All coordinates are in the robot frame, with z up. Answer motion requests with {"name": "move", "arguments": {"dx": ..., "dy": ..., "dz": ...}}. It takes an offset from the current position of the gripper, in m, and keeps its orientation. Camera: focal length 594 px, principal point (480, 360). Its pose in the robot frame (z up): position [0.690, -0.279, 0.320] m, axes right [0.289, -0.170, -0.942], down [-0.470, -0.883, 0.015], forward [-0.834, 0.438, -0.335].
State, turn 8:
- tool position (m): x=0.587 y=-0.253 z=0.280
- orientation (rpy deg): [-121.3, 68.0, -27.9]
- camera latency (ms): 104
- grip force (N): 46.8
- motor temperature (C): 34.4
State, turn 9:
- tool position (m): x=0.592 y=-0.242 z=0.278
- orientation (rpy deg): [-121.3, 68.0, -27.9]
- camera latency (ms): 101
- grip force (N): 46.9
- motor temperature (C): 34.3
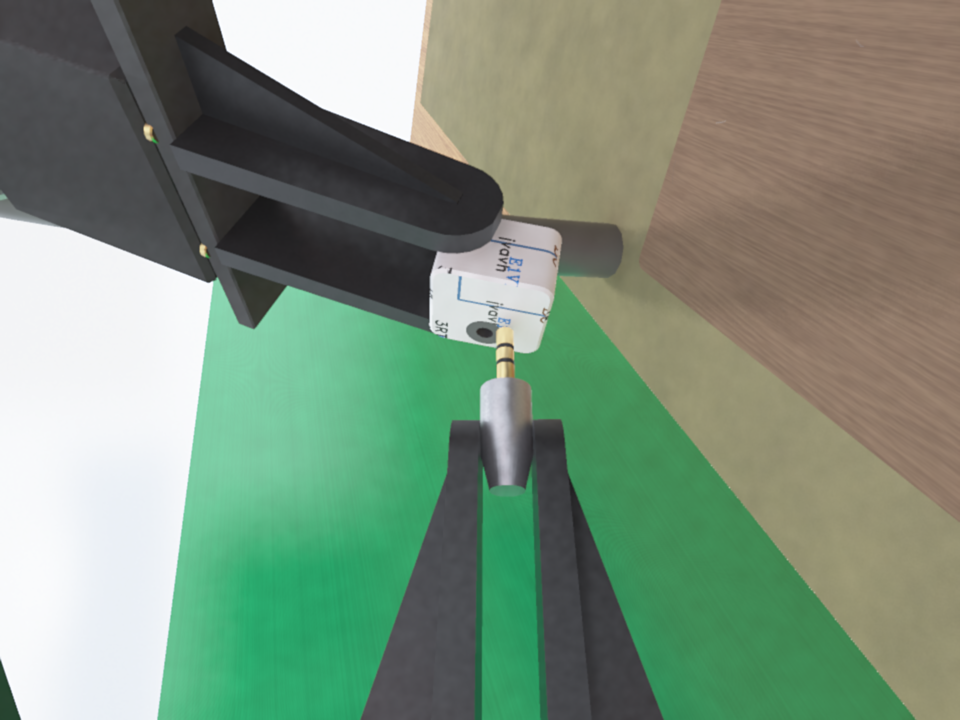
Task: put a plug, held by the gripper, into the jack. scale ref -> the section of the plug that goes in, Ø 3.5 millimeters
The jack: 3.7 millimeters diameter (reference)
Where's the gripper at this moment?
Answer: x=0.592 y=-0.242 z=0.278
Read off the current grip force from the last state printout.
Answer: 46.9 N
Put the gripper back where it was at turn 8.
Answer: {"name": "move", "arguments": {"dx": -0.005, "dy": -0.011, "dz": 0.002}}
